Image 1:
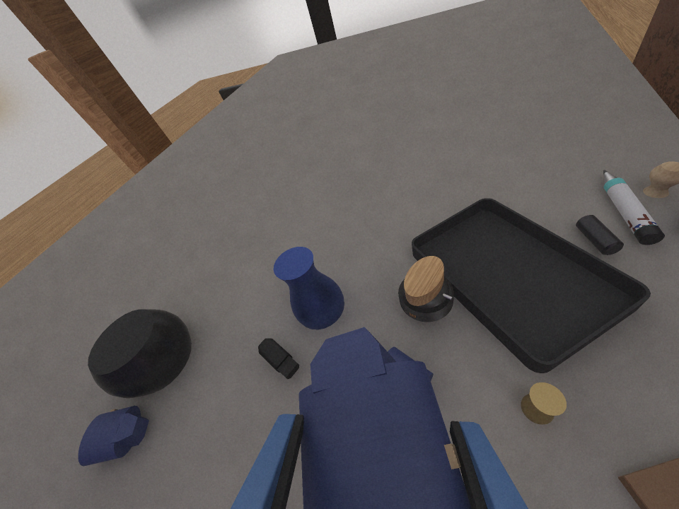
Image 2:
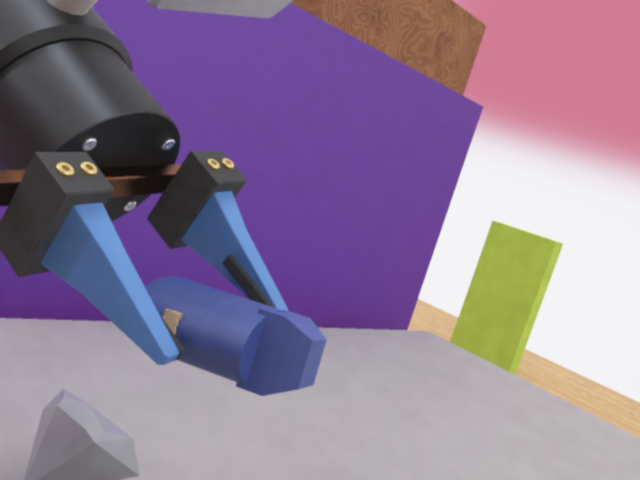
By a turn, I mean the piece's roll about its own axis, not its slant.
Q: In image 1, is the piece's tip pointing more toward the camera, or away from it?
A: Away

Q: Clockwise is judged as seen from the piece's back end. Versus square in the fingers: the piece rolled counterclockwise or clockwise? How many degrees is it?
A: Counterclockwise, 18°

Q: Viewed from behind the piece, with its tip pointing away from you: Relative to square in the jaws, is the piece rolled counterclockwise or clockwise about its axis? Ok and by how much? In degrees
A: Counterclockwise, 18°

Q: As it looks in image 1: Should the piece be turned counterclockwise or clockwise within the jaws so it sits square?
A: Clockwise
